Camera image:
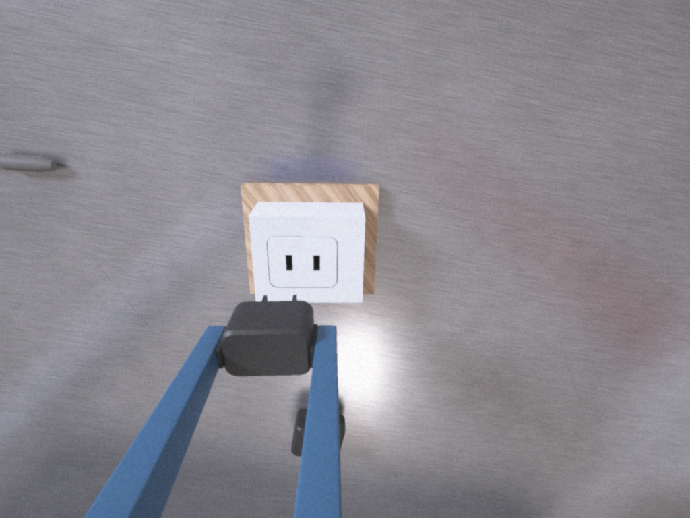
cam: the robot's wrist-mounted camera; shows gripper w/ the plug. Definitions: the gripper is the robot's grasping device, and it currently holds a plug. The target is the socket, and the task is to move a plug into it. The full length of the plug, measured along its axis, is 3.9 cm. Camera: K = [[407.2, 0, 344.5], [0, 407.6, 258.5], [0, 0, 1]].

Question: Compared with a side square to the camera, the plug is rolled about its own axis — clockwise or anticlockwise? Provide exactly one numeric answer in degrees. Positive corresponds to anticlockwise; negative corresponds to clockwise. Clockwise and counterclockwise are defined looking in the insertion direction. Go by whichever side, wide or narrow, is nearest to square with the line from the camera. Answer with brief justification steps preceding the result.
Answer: Across its leading end, its midline runs from [264, 301] to [297, 300]
Square to the camera, that would run from [264, 296] to [296, 304]
So it's rolled about 17° anticlockwise
So: +17
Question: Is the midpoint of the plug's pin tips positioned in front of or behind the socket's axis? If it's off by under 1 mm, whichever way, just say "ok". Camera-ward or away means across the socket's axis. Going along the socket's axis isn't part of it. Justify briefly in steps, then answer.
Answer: Leading end at [280, 300], socket at [302, 262]
Gap along the axis ≈ 17.3 mm
Pushed straight in, it lands at [285, 282]
Its miss has a component of 23.3 px away from the viewer
Scale that way ≈ 1.92 px/mm
Offset = 23.3 / 1.92 = 12.1 mm
So: behind
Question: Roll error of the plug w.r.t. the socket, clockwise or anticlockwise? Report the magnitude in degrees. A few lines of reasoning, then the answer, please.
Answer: Across its leading end, its midline runs from [264, 301] to [297, 300]
Matched to the socket, that would run from [264, 300] to [297, 301]
So it's rolled about 2° anticlockwise
So: 2 deg anticlockwise
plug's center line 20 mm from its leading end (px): [274, 325]
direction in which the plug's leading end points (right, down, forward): [-0.02, -0.38, 0.92]
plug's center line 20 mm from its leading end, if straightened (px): [274, 326]
